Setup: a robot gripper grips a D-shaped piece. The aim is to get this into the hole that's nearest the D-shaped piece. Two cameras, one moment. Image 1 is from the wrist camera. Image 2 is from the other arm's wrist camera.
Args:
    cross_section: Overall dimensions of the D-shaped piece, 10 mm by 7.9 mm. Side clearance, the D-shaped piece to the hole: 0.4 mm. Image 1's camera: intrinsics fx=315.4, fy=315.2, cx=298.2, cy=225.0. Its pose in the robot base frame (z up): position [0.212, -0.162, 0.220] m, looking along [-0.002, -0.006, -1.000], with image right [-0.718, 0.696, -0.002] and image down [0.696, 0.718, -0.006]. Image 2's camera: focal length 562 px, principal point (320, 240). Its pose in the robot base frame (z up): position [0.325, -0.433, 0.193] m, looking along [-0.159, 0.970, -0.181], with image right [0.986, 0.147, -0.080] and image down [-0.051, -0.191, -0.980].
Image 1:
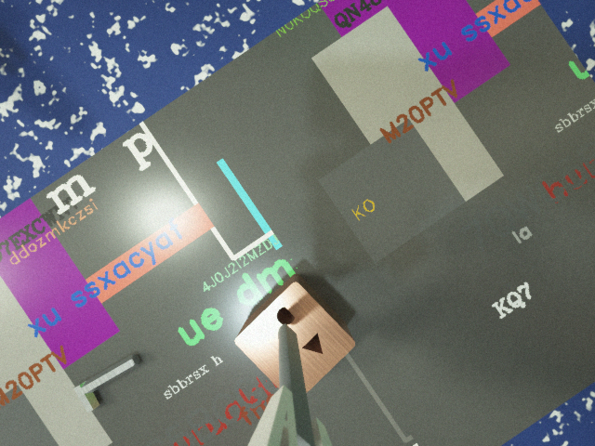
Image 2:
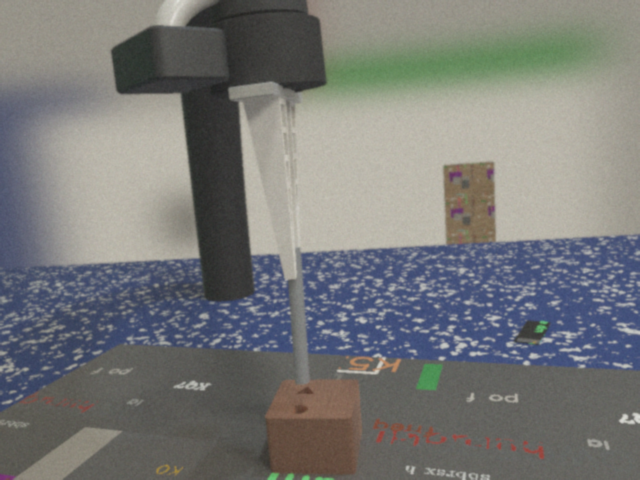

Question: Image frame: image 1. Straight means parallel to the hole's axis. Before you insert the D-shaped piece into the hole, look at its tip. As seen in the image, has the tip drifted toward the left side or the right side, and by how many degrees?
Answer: The left side, 4.9 degrees

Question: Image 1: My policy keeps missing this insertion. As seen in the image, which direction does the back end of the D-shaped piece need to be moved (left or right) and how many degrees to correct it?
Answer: Left, 4.9 degrees

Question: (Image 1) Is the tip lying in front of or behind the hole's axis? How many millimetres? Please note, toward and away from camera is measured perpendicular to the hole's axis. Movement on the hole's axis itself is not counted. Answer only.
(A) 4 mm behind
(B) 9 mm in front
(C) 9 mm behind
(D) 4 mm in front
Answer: A

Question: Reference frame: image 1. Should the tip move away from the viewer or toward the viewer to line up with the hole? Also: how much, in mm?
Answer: 4 mm toward

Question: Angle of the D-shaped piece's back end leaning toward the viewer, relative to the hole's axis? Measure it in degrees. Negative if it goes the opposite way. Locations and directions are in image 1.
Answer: -3.7

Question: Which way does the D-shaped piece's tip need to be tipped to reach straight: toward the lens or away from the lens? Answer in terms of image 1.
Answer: Away from the lens, by 3.7°.

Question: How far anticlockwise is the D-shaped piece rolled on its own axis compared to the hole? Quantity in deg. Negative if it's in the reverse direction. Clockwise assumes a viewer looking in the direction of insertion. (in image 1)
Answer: 0.9
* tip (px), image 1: (287, 332)
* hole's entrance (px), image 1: (285, 315)
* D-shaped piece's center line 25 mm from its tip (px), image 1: (289, 354)
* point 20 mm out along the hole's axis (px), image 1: (284, 326)
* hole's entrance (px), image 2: (298, 409)
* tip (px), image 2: (301, 381)
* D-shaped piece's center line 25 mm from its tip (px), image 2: (298, 340)
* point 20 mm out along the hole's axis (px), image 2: (295, 377)
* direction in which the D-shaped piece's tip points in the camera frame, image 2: [0.07, 0.99, 0.08]
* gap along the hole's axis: 16 mm
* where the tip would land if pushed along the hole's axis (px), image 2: (303, 405)
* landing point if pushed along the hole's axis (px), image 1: (288, 323)
